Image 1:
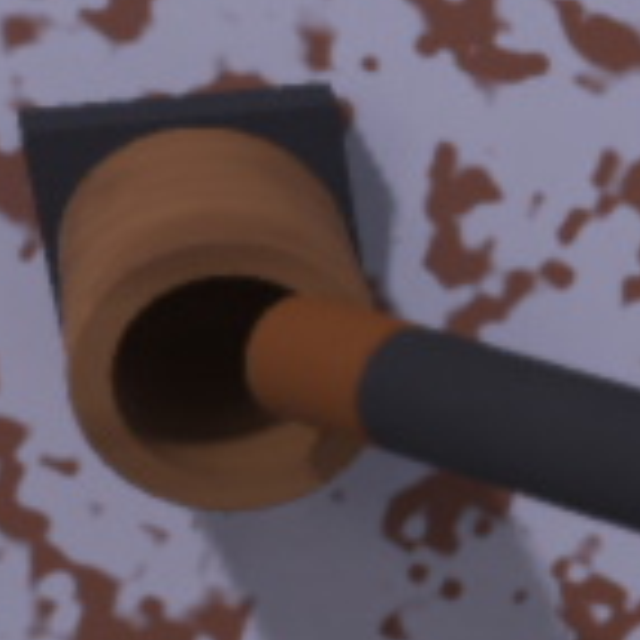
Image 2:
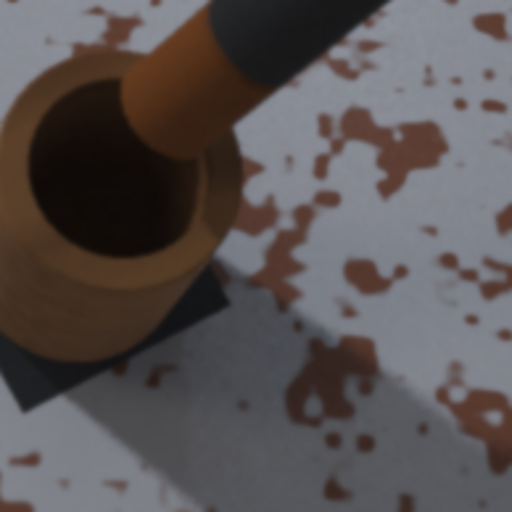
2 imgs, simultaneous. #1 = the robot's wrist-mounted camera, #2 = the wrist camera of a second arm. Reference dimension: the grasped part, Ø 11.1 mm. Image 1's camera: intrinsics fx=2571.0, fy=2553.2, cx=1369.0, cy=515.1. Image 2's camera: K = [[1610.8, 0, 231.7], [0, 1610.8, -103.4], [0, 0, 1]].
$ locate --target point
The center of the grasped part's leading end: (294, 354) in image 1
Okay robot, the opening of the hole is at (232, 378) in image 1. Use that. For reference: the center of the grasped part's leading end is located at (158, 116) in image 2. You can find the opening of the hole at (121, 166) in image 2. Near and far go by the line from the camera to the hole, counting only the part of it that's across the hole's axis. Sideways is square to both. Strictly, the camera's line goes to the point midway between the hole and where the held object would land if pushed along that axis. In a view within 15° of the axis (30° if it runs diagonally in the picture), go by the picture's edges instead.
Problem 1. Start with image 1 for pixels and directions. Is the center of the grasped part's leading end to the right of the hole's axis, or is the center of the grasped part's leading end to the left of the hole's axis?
Right
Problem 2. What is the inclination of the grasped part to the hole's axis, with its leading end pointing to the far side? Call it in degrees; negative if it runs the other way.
-1
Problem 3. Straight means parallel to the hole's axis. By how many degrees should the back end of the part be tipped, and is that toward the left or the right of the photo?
33°, toward the left.
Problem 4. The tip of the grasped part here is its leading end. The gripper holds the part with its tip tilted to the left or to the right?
The tip is tilted to the left.
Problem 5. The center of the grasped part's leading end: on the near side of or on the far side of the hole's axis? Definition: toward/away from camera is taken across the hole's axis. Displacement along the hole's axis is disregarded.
Near side
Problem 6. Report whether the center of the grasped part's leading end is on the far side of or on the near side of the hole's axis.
Near side
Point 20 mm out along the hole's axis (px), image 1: (250, 466)
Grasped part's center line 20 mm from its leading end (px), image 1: (453, 403)
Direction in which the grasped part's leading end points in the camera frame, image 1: [-0.85, -0.23, 0.47]
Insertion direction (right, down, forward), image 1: [-0.43, -0.40, 0.81]
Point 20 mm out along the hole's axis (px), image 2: (155, 98)
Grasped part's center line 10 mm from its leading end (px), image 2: (220, 65)
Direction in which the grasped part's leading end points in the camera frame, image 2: [-0.64, 0.58, 0.51]
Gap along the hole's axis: 3 mm
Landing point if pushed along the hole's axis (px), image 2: (154, 125)
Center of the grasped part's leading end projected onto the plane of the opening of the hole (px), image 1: (291, 344)
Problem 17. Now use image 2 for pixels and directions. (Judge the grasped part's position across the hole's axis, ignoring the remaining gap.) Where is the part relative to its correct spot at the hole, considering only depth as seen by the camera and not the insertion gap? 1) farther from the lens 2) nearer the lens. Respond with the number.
1
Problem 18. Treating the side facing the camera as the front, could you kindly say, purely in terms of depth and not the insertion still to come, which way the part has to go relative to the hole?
Toward the front
